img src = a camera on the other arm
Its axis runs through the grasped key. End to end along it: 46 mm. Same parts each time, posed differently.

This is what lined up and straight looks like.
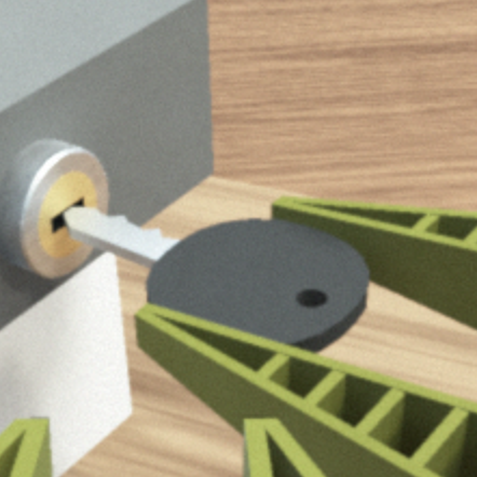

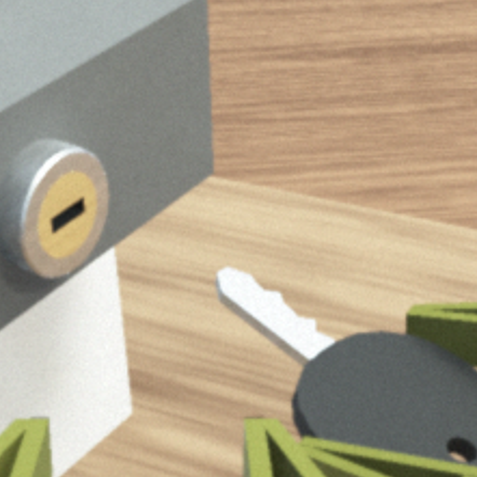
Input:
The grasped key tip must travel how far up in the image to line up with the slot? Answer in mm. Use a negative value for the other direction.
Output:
0.3

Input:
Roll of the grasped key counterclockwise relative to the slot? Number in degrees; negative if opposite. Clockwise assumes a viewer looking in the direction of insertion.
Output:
-5

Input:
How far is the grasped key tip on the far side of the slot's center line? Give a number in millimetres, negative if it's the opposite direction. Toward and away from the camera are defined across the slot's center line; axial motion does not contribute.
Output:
3.4

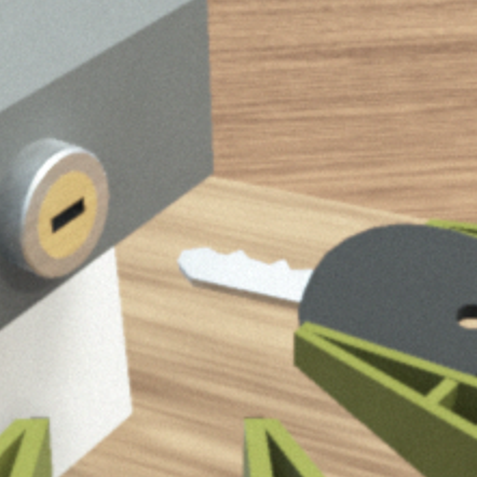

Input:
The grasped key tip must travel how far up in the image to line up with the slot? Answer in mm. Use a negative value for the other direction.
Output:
0.3

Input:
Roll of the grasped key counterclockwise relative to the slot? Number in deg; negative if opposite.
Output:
14

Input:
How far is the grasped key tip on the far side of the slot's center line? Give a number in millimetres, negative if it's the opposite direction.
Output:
4.1
